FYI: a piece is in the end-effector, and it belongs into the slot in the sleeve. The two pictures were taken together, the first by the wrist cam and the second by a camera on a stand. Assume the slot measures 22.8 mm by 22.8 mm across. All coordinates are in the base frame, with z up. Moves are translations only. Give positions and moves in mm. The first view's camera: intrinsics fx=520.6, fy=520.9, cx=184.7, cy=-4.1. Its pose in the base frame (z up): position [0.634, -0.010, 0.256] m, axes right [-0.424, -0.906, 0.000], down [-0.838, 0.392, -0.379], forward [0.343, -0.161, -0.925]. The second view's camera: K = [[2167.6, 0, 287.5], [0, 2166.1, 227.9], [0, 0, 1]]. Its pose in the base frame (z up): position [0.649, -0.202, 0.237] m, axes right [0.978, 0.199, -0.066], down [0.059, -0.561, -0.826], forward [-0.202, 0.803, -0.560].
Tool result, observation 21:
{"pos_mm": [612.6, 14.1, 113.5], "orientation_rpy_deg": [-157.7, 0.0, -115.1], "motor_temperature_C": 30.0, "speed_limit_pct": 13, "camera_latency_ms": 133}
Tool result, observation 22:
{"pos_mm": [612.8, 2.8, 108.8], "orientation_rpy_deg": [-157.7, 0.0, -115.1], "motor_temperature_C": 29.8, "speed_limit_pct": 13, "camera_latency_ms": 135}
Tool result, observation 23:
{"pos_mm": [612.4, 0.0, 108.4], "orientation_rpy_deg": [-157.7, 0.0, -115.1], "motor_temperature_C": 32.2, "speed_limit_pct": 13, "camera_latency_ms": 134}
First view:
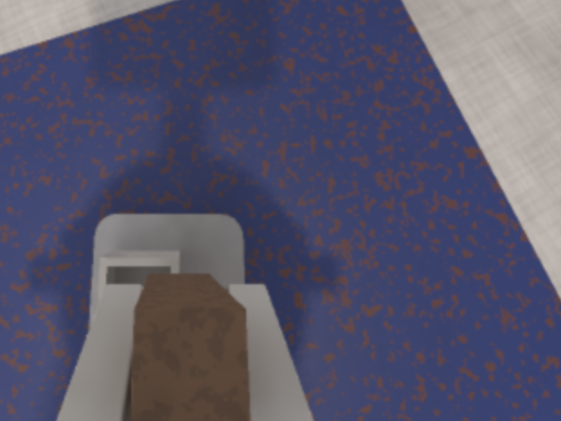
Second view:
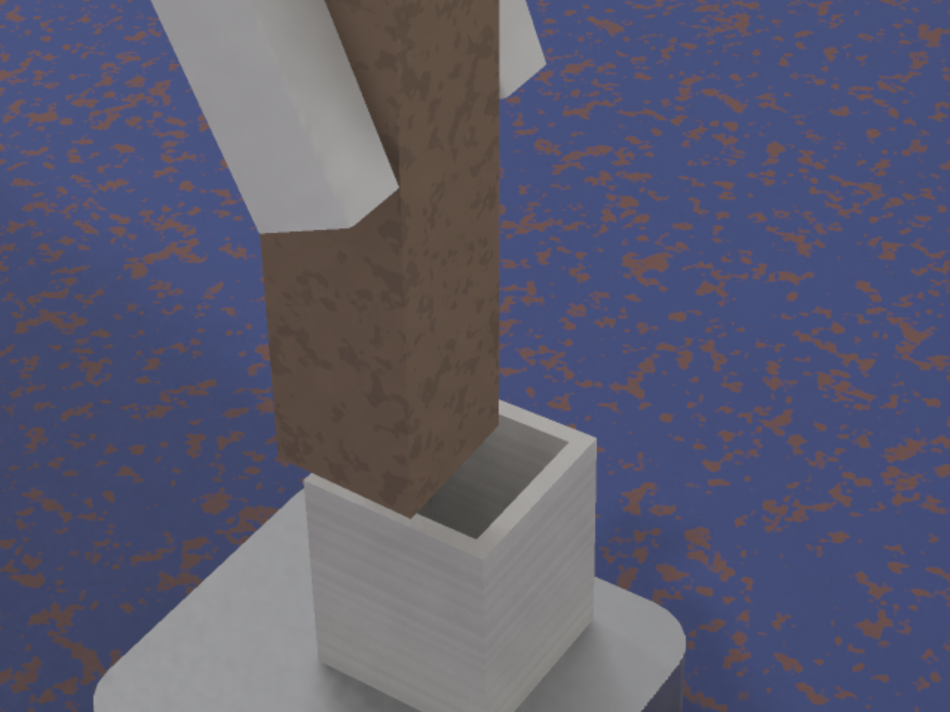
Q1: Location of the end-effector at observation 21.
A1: [612.6, 14.1, 113.5]
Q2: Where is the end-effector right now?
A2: [612.4, 0.0, 108.4]
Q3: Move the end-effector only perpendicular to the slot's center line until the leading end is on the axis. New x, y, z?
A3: [618.1, 13.2, 108.4]
